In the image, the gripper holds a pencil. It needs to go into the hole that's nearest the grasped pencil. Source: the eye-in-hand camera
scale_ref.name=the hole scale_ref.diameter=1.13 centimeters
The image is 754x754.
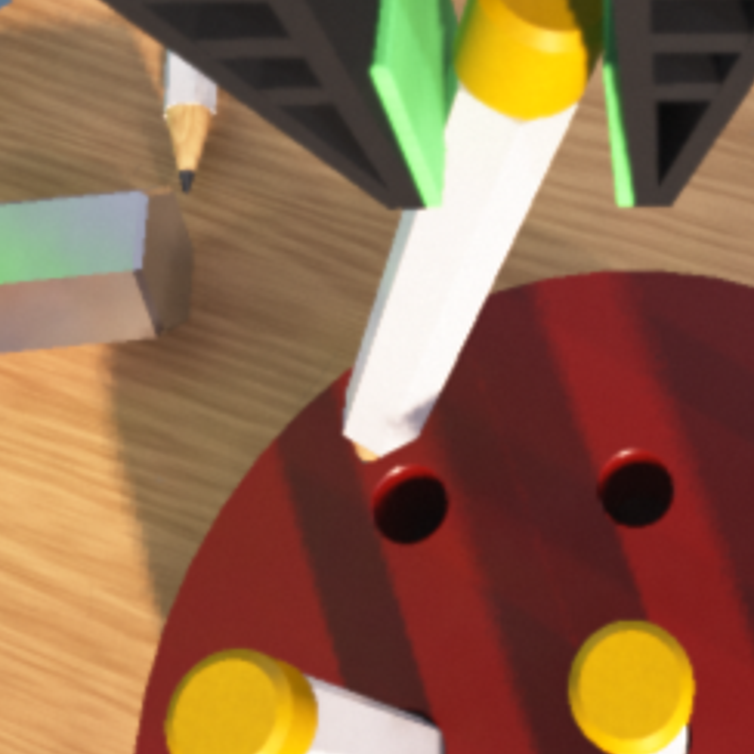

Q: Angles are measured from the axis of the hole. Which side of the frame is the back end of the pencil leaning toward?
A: Right
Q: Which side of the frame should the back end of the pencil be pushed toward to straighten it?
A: Left
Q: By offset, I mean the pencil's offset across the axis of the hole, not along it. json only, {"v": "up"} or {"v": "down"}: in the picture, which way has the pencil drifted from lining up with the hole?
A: {"v": "up"}
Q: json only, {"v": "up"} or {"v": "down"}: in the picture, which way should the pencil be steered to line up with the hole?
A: {"v": "down"}
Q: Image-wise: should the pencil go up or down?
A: Down
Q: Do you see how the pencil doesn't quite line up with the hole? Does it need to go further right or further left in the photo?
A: It needs to go further right.
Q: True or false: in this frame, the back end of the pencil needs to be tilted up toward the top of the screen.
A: False
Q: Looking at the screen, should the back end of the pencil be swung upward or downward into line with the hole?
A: downward
